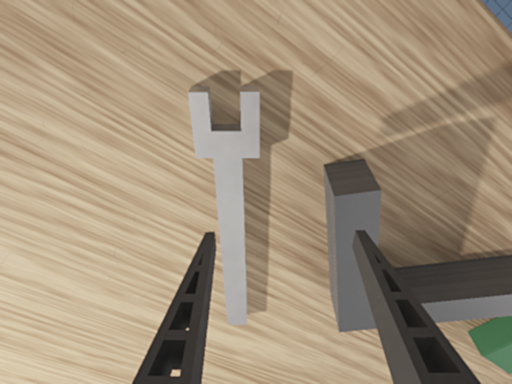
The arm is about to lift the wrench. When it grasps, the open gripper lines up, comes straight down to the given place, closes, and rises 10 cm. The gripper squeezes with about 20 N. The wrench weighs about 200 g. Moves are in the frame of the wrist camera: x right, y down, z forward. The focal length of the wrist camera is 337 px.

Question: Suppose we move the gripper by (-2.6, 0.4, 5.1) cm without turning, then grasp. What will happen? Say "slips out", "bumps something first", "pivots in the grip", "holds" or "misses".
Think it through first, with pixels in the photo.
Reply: Open fingertips: (183, 234) and (286, 233)
Their height above the table: 0.5 cm
Way in: clear.
The fingers overlap it by 0.4 cm from their tips.
Width at the pads: 1.4 cm
Once gripped, the pads press on it head-on.
Weight: about 200 g
Center of mass: (232, 222), 0.9 cm horizontally from the middle of where it's gripped
The pads can hold that.
Answer: holds
